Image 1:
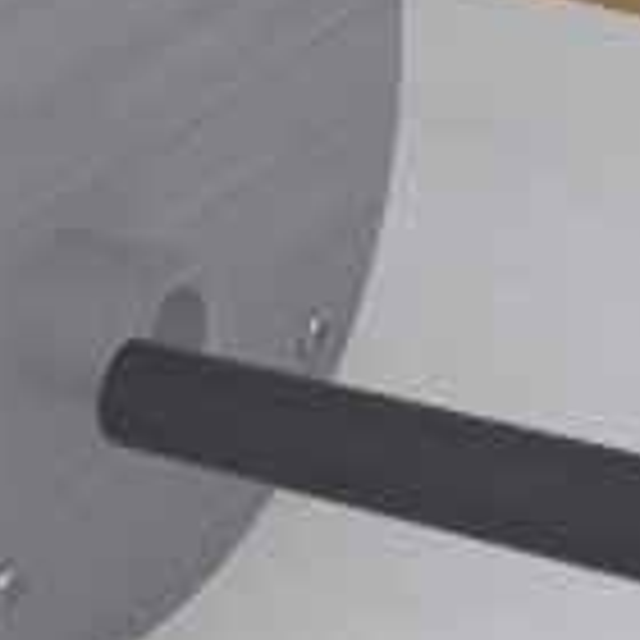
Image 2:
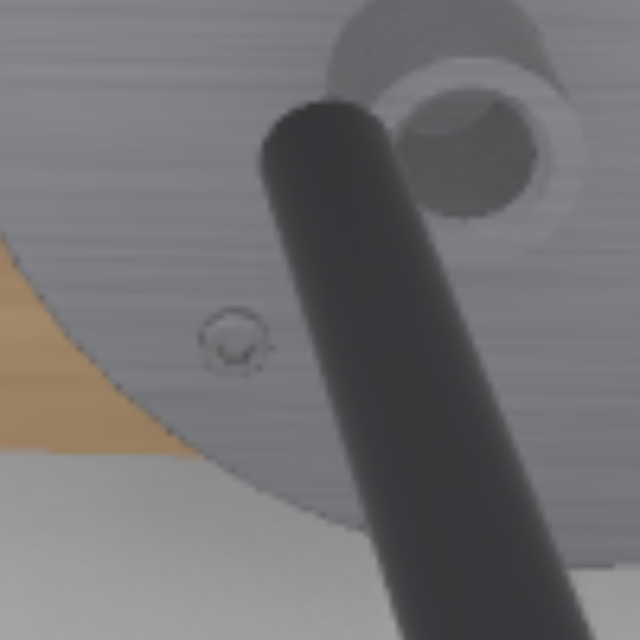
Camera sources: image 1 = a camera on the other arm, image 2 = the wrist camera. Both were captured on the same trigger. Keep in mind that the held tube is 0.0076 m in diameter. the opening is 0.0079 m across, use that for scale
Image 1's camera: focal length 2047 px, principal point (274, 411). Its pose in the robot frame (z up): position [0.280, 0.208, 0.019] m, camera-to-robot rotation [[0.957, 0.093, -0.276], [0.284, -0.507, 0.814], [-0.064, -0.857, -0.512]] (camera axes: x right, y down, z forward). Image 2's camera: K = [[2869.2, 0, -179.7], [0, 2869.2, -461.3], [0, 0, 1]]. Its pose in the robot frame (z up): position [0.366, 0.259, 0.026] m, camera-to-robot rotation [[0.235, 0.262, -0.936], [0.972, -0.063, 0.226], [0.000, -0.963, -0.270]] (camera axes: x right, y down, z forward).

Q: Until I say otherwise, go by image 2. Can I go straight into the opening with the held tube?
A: No. Tilt the held tube's tail end 2° left, pivoting on its tip. Move the held tube 7 mm right and 3 mm away from the camera. Then slide it straight in.
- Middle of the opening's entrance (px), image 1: (184, 343)
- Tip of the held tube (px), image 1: (129, 392)
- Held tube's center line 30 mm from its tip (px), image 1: (533, 491)
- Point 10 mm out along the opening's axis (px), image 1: (302, 374)
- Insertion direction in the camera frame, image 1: [-0.84, -0.23, 0.49]
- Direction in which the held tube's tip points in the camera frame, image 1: [-0.86, -0.21, 0.46]
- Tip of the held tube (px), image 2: (327, 162)
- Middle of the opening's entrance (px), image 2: (468, 163)
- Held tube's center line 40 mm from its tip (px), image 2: (486, 612)
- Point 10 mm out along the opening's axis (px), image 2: (501, 253)
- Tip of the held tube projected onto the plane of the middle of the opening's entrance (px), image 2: (324, 152)
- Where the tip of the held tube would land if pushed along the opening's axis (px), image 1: (116, 388)
